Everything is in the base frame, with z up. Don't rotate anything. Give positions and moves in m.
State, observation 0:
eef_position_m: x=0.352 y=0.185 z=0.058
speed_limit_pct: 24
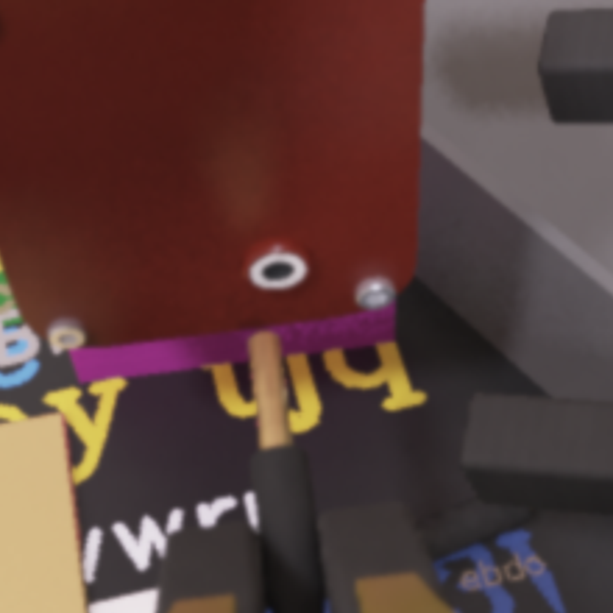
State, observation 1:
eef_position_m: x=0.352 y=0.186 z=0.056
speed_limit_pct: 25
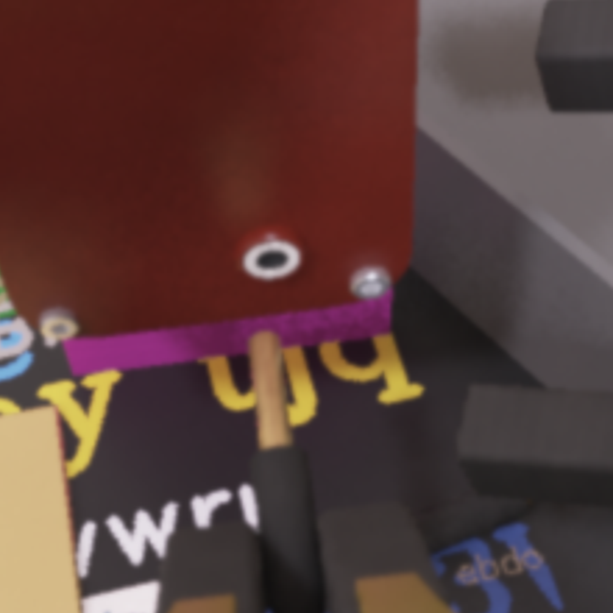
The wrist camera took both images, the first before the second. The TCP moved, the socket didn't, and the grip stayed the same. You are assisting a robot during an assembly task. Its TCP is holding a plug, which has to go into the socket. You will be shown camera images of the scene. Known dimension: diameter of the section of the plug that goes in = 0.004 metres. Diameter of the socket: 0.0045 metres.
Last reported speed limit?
25%
